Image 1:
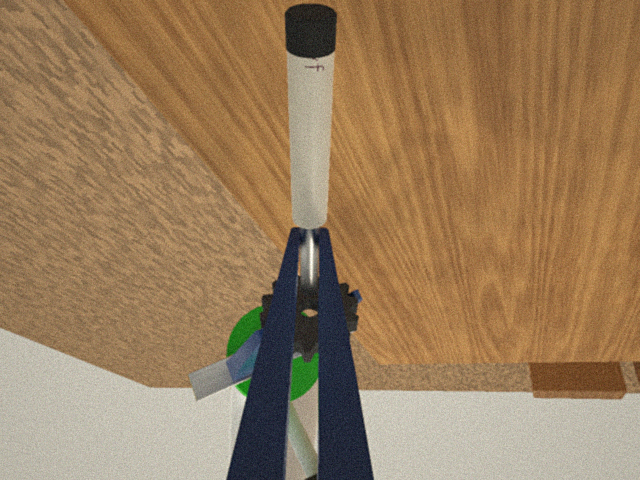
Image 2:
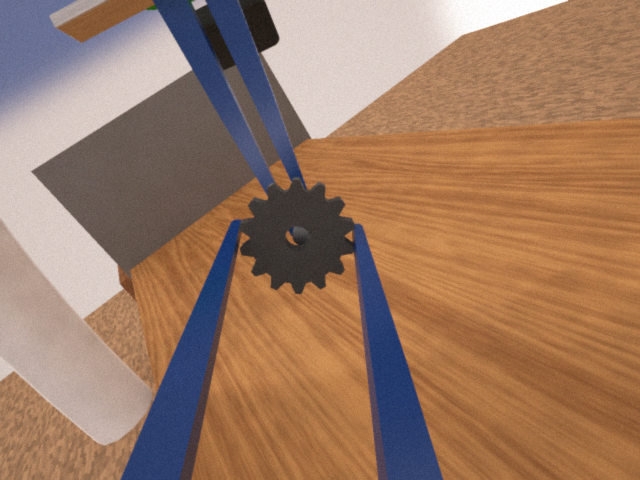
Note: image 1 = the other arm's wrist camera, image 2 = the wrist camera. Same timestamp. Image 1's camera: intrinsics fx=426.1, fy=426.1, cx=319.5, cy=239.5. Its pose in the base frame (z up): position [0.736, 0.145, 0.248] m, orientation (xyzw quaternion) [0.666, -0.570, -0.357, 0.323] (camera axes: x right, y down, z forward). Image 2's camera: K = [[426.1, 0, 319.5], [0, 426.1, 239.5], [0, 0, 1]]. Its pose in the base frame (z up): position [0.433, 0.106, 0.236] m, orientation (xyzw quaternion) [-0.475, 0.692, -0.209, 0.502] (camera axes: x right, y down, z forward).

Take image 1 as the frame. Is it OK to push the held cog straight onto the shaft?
Not yet. Move the held cog 3.1 mm away from the viewer. Then guide it straight on.
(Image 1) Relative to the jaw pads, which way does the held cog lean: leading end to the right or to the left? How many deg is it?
0.0°
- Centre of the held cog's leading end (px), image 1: (309, 307)
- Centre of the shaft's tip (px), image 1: (309, 289)
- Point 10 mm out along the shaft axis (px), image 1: (309, 304)
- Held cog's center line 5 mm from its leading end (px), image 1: (309, 314)
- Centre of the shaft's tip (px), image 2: (301, 236)
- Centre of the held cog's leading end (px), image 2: (297, 233)
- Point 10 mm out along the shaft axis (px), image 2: (300, 242)
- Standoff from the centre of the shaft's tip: 7.7 mm
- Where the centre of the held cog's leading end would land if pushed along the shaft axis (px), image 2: (298, 229)
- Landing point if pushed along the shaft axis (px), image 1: (309, 296)
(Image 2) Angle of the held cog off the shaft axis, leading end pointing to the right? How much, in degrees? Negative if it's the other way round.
-0.5
